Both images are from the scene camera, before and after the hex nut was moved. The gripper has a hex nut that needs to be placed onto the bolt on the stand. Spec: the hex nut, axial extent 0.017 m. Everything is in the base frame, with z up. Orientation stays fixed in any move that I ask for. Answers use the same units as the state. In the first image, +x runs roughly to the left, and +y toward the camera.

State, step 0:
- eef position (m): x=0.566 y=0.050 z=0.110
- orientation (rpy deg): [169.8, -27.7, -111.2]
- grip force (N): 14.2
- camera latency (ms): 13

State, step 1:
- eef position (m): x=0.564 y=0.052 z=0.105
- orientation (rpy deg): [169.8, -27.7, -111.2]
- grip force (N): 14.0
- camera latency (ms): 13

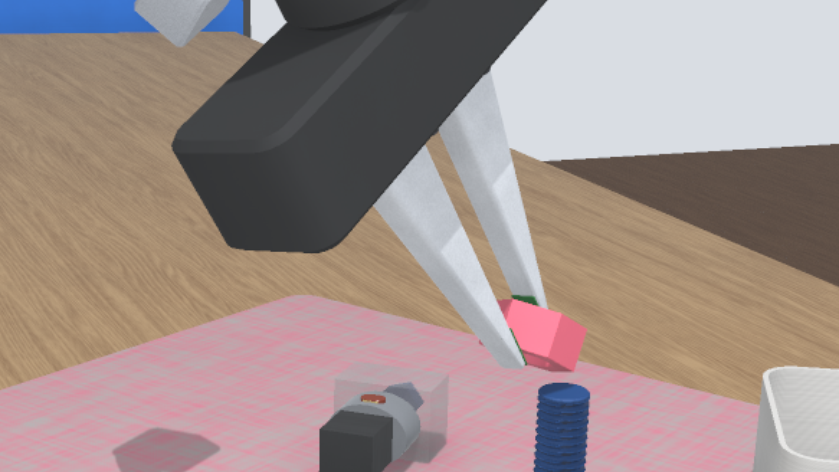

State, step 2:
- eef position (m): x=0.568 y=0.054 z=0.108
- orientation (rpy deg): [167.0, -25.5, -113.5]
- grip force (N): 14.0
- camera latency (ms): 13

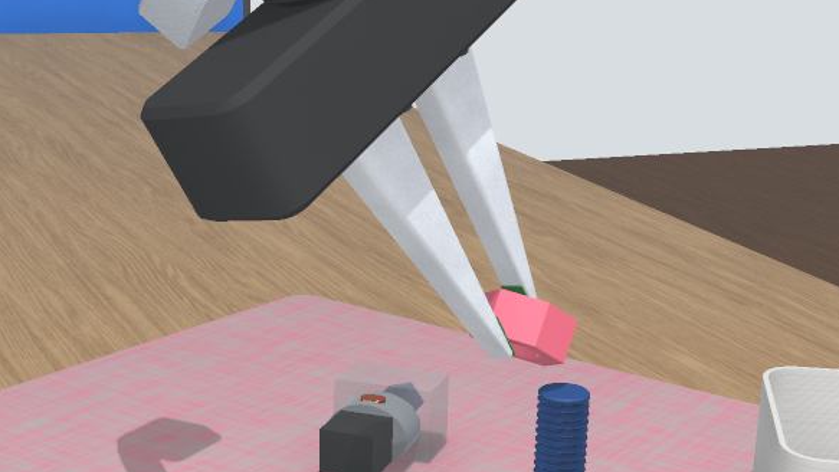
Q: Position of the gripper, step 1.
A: x=0.564 y=0.052 z=0.105
